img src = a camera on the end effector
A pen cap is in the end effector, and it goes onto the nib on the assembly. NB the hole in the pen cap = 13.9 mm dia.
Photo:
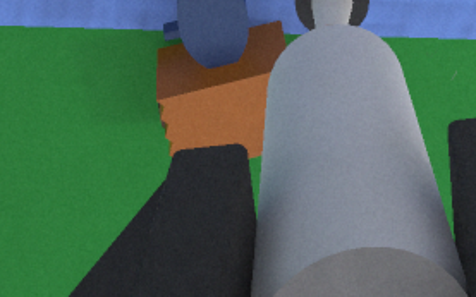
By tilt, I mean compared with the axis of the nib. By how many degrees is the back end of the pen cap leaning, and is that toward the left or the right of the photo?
3°, toward the right.

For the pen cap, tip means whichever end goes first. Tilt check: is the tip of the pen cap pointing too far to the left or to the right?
left

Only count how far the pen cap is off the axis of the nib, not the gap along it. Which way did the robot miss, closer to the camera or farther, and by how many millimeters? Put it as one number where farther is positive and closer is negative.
+1 mm

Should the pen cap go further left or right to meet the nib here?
left

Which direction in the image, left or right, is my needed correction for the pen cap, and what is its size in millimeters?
Left, 1 mm

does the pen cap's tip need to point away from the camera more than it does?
no

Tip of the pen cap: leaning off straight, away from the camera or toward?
Away

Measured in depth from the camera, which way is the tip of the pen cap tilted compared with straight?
Away from the camera
